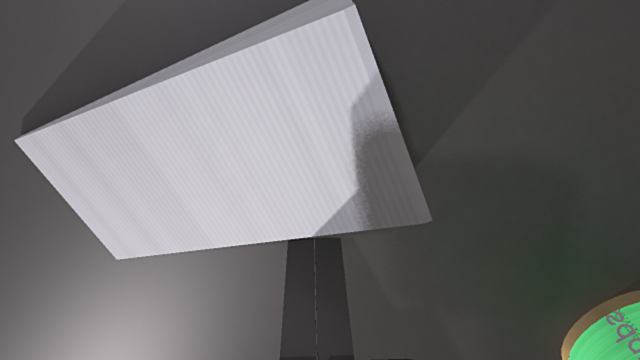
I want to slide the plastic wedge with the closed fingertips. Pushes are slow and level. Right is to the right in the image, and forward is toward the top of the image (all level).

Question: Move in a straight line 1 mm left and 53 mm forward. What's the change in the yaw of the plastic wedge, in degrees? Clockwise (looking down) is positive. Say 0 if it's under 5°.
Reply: -35
